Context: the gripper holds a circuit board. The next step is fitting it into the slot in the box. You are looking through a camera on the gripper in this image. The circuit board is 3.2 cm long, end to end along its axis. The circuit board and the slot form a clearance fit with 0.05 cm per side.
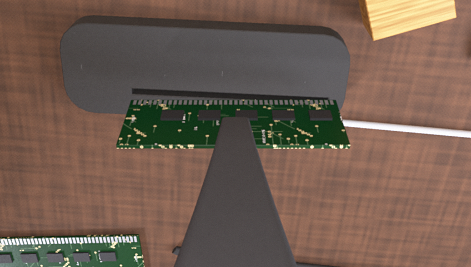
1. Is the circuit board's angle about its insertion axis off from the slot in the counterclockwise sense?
Yes.
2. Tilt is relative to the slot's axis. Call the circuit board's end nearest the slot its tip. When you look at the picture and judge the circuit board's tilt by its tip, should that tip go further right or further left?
The tip should go further right.
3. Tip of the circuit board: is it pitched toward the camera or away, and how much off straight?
Toward, 4°
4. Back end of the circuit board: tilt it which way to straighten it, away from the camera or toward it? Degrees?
Toward the camera, 4°
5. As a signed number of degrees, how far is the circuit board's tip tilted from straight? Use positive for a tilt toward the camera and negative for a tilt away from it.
+4°
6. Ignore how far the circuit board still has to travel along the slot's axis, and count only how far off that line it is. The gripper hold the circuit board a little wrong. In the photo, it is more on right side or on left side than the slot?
Right side
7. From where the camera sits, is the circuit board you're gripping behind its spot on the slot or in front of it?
In front
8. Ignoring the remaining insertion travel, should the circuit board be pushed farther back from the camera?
Yes.
